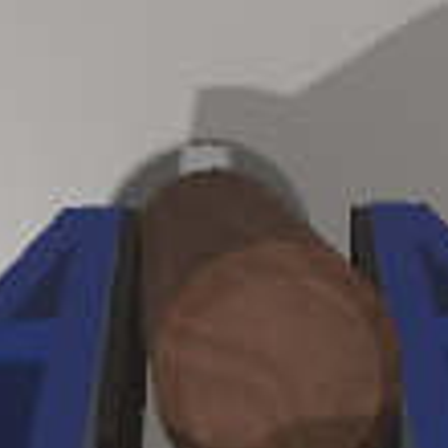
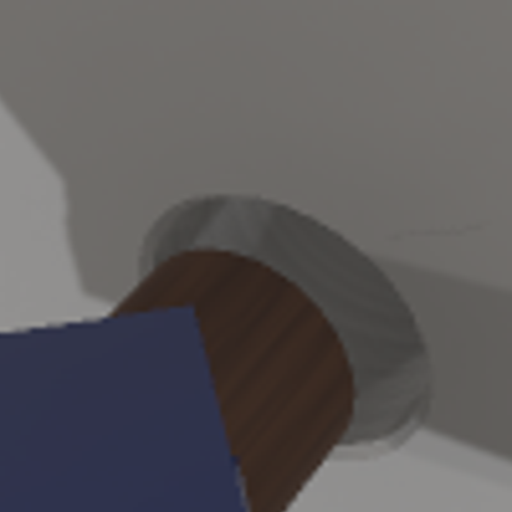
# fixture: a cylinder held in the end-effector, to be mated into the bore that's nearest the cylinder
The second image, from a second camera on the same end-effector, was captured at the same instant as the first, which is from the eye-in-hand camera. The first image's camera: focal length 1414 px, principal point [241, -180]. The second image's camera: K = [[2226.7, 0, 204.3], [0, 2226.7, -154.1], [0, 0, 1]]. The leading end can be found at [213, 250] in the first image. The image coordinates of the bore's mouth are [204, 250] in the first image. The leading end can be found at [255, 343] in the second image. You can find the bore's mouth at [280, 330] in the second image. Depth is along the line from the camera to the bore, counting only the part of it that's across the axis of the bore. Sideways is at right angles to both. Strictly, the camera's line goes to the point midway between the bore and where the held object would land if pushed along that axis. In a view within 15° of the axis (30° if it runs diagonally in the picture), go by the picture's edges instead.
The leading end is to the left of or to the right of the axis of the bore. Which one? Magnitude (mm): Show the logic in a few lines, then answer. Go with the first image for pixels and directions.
Leading end at [213, 250], bore at [204, 250]
Gap along the axis ≈ 2.4 mm
Pushed straight in, it lands at [213, 246]
Its miss has a component of 8.7 px to the right
Scale that way ≈ 10.27 px/mm
Offset = 8.7 / 10.27 = 0.8 mm
Answer: Right, 0.8 mm
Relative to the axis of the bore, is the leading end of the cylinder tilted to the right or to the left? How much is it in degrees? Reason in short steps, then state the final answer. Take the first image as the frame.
Leading end at [213, 250]
30 mm back along its center line: [247, 313]
If it were straight, that would be at [204, 312]
The difference has a component of 42.8 px to the right
At about 13.37 px/mm, that's 42.8 / 13.37 = 3.2 mm
Its rear end leans asin(3.2 / 30) = 6° that way, so its leading end points to the left
Answer: Left, 6°
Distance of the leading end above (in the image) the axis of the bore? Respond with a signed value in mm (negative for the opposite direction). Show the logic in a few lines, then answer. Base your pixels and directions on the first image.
Leading end at [213, 250], bore at [204, 250]
Gap along the axis ≈ 2.4 mm
Pushed straight in, it lands at [213, 246]
Its miss has a component of 4.3 px toward the top of the picture
Scale that way ≈ 10.61 px/mm
Offset = 4.3 / 10.61 = 0.4 mm
Answer: +0.4
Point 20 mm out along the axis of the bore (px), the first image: [198, 287]
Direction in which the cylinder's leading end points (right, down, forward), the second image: [0.50, -0.37, 0.78]
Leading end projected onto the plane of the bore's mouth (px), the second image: [273, 319]
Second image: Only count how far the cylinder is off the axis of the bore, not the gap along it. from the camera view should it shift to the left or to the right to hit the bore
to the right
